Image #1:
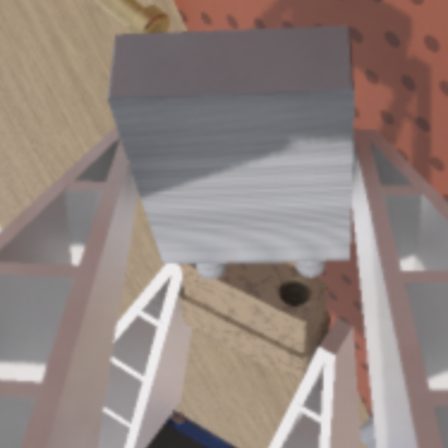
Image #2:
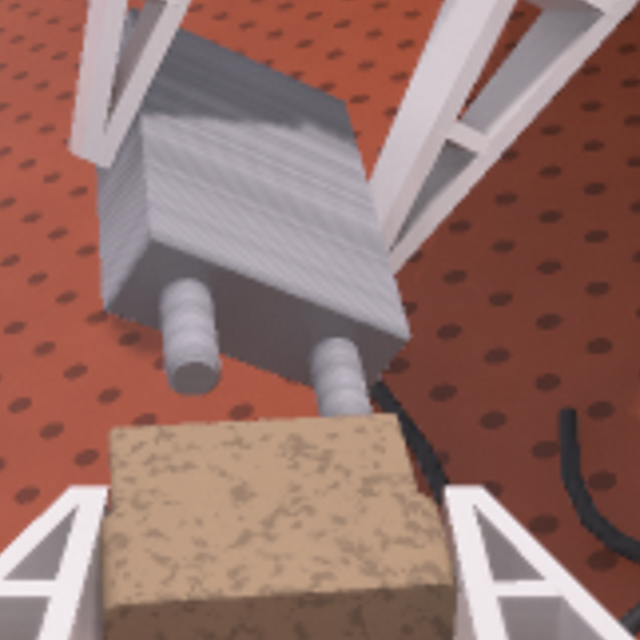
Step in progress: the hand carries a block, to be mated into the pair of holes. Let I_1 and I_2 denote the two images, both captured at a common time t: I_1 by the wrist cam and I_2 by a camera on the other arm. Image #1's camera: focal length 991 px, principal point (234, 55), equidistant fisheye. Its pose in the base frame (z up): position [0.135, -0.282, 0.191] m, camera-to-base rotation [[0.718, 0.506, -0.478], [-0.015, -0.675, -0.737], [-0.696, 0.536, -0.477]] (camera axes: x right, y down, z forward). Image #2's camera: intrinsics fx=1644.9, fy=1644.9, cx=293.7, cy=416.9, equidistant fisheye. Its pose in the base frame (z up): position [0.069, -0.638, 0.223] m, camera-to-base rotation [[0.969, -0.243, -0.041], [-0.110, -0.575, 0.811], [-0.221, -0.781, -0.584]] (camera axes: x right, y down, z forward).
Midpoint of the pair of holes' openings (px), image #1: (253, 271)
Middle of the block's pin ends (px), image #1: (261, 266)
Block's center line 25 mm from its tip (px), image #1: (253, 214)
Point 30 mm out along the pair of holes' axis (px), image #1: (250, 201)
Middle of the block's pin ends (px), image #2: (274, 407)
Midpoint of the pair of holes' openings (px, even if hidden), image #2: (254, 460)
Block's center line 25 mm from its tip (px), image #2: (253, 283)
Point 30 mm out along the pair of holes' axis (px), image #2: (232, 322)
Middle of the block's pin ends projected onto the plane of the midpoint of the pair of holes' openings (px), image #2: (281, 447)
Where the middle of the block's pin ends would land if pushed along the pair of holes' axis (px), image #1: (261, 283)
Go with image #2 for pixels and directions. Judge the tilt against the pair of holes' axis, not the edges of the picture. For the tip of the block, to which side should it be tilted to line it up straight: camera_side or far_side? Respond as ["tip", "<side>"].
["tip", "camera_side"]
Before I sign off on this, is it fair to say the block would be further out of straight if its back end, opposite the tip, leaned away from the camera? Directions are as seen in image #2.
No
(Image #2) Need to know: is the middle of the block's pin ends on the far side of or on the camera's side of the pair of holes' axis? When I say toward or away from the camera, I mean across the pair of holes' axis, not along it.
Camera's side
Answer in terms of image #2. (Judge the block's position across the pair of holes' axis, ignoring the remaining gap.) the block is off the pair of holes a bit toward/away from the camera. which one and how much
toward, 1.2 mm
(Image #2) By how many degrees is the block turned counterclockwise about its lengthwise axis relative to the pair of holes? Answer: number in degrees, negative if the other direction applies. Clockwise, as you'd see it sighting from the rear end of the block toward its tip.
28.9
